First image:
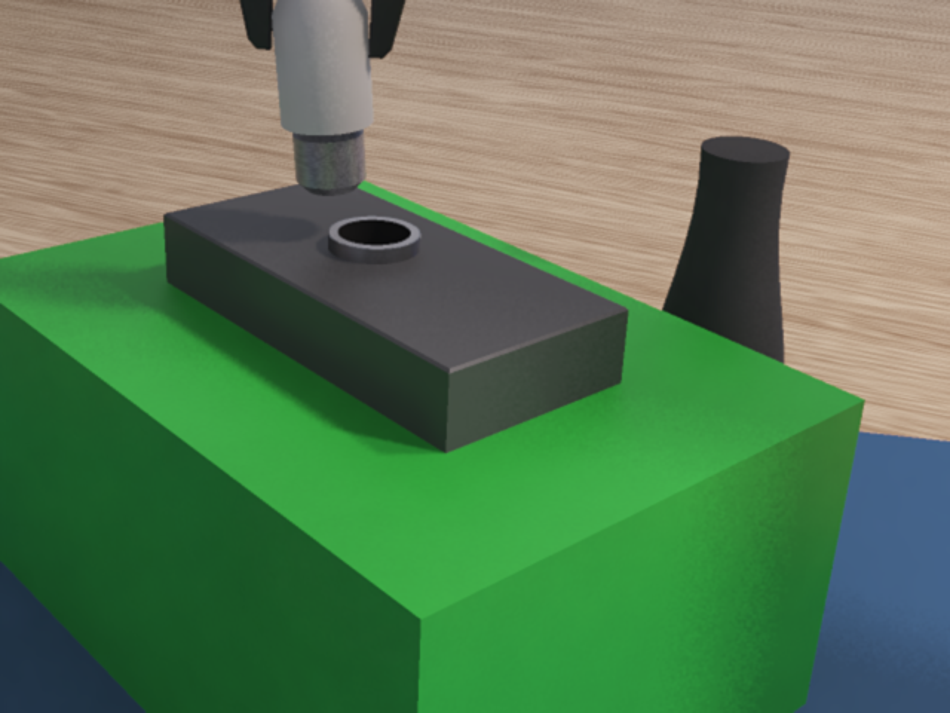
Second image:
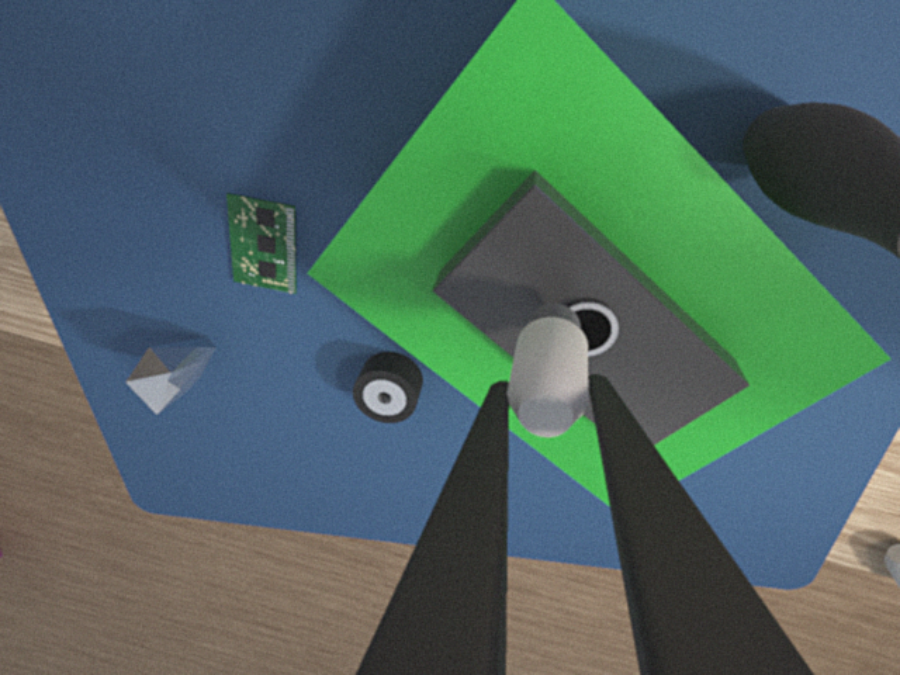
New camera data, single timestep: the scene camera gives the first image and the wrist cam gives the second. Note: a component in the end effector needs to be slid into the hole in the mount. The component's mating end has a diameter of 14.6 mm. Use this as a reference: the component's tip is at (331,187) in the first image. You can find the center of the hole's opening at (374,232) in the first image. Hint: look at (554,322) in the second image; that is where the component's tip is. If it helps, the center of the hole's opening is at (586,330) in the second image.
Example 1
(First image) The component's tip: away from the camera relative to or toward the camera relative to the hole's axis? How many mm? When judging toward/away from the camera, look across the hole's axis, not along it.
away, 8 mm
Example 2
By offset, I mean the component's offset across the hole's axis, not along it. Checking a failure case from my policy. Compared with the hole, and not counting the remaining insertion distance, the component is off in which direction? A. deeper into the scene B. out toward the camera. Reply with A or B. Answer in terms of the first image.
A
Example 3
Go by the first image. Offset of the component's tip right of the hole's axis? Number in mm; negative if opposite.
-9
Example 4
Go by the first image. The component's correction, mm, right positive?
9 mm
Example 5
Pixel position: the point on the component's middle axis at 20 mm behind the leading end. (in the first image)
(325,93)
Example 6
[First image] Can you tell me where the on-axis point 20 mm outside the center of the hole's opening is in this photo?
(375,138)
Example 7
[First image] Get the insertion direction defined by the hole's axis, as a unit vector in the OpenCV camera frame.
[-0.05, 0.90, 0.44]
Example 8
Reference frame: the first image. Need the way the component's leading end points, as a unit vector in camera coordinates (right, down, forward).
[0.02, 0.90, 0.43]
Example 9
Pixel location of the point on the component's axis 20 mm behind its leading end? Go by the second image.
(550,360)
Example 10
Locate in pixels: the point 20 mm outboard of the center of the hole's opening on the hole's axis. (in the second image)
(591,367)
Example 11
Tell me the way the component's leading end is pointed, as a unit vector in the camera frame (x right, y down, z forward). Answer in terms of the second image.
[0.21, -0.51, 0.83]
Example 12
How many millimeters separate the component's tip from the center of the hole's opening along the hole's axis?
7 mm
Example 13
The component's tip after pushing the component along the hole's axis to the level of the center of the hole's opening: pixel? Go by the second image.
(553,311)
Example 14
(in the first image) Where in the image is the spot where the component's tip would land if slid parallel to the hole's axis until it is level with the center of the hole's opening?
(331,218)
